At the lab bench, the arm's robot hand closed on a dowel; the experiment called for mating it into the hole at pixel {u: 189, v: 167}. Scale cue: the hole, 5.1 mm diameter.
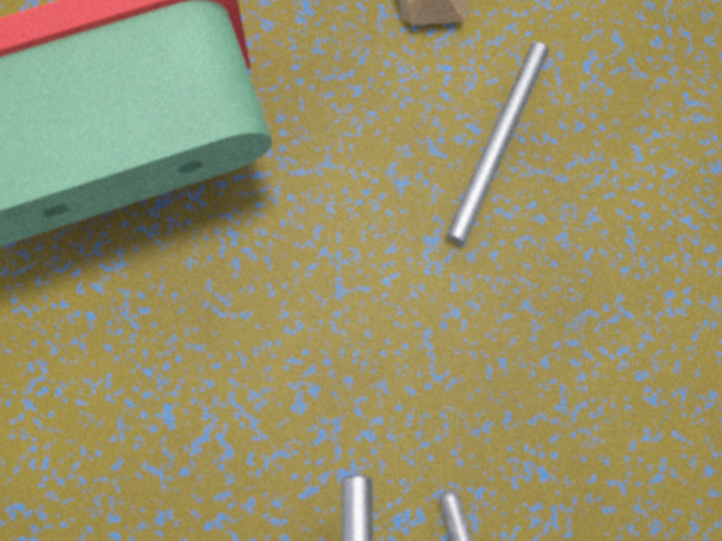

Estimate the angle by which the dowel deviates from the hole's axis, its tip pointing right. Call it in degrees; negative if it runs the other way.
20
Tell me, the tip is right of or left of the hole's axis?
right
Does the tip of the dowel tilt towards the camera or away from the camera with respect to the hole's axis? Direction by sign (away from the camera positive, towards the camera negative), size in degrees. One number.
8
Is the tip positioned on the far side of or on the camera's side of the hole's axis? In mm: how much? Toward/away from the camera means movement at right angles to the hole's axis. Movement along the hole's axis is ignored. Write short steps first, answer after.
Tip at (357, 477), hole at (189, 167)
Gap along the axis ≈ 64.6 mm
Pushed straight in, it lands at (231, 107)
Its miss has a component of 43.9 px towards the camera
Scale that way ≈ 2.05 px/mm
Offset = 43.9 / 2.05 = 21.4 mm
Answer: camera's side, 21.4 mm
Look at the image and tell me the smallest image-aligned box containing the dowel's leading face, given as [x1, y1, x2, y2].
[341, 475, 372, 479]
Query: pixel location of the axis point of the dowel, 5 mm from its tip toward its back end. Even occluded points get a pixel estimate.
(357, 512)
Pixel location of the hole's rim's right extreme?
(202, 163)
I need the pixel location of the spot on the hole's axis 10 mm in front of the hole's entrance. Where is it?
(204, 213)
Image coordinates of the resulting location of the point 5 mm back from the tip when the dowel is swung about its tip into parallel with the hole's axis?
(368, 510)
